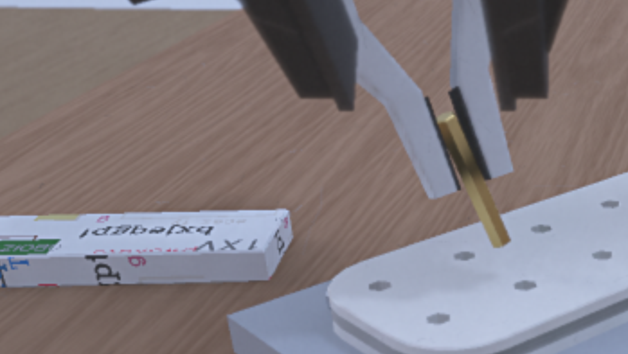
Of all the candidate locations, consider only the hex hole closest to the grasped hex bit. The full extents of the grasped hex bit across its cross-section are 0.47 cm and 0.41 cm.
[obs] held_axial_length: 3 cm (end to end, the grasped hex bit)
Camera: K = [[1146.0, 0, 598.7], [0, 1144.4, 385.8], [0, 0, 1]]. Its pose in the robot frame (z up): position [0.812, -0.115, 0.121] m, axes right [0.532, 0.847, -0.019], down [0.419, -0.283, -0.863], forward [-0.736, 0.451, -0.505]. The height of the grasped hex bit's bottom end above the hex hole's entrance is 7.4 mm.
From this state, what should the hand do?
Tilt the grasped hex bit's upper end 19° to the right and 4° further from the camera, pivoting on its tip. Move the grasped hex bit 4.3 mm to the right and 6.0 mm nearer to the camera. Then slide it straight in.

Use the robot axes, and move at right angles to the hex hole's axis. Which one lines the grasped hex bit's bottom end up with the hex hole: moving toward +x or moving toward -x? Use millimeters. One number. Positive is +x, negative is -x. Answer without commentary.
7.3

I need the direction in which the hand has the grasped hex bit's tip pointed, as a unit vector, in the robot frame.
[0.09, 0.32, -0.94]

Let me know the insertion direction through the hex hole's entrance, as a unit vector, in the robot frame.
[0.00, 0.00, -1.00]

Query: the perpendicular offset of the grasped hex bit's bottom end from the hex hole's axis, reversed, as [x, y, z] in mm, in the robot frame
[7.3, 1.1, 0.0]
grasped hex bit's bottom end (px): (501, 243)
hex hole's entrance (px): (525, 285)
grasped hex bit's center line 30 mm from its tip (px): (444, 116)
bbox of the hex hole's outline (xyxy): [513, 280, 536, 290]
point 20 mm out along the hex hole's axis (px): (519, 195)
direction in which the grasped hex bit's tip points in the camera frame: [0.33, 0.76, 0.56]
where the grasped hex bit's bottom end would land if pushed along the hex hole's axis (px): (504, 274)
